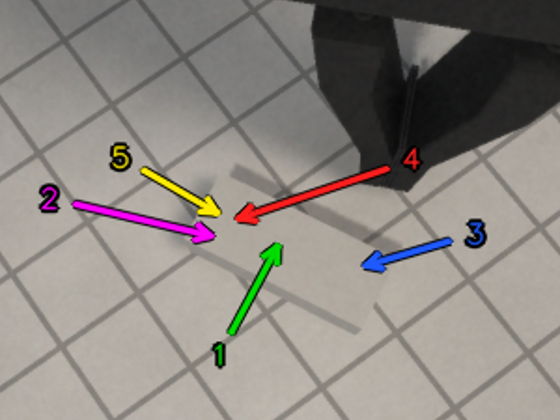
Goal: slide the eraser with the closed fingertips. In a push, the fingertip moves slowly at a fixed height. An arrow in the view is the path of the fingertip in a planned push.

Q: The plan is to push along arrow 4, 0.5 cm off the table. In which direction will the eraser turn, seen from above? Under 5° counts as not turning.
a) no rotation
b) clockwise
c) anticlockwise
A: c

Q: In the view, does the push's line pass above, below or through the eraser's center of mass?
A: Above it

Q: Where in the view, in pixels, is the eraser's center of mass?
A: (289, 254)

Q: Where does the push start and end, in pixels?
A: From (387, 168) to (239, 218)
